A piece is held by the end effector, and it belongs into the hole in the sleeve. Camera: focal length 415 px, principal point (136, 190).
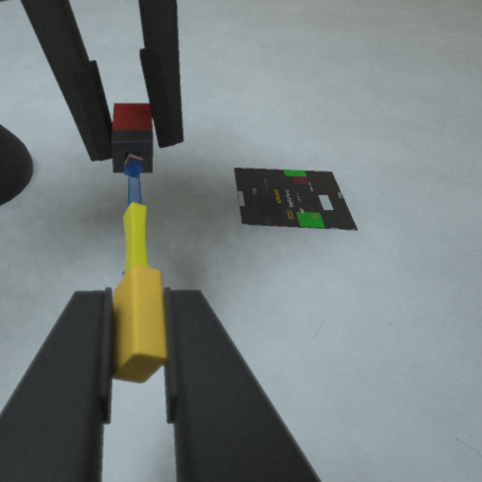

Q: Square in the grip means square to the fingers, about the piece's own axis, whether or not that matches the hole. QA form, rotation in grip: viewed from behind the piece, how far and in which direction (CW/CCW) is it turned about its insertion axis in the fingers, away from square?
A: 24.0° CW
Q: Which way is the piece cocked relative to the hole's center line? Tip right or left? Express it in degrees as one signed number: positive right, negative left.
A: -1.1
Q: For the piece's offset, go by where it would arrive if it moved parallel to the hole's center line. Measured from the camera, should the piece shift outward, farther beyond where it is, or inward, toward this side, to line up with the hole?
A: Outward
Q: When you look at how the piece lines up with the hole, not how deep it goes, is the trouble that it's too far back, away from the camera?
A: No
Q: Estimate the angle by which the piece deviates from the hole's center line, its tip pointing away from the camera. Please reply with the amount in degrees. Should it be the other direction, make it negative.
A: -0.2
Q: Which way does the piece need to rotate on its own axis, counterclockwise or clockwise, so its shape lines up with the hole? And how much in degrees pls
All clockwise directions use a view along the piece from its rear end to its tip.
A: counterclockwise, 24.0 degrees
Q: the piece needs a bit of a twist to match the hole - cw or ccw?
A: ccw
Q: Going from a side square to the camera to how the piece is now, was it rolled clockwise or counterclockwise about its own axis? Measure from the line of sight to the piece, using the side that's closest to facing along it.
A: clockwise
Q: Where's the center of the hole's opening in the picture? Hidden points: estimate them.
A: (132, 158)
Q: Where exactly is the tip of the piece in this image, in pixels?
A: (133, 154)
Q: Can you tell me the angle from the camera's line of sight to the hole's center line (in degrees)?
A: 38.5 degrees
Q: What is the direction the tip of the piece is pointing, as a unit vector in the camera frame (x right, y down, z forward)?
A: [-0.02, -0.68, 0.73]
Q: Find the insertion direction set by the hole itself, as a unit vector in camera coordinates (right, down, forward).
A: [0.00, -0.68, 0.73]
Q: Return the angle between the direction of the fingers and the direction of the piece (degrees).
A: 1.1 degrees
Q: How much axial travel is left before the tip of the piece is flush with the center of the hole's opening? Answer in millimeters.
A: 2.5 mm
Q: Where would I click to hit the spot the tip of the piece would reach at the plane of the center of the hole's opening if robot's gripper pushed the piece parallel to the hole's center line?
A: (133, 149)
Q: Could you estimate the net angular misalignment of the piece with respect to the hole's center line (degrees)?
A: 1.1 degrees
